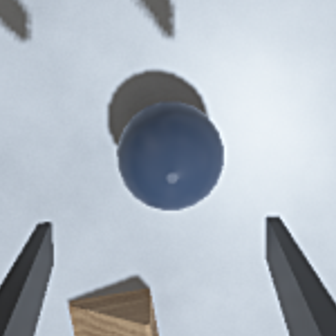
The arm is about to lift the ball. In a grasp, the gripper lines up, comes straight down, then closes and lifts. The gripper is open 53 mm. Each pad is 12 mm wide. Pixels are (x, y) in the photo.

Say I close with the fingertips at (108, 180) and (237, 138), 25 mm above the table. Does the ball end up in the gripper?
Yes
